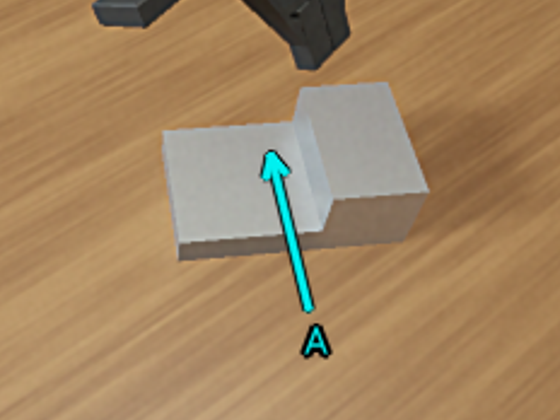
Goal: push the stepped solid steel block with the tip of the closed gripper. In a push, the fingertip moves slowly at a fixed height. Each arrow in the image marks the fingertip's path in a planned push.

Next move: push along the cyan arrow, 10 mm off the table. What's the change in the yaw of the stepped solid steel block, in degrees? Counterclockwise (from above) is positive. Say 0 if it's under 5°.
-40
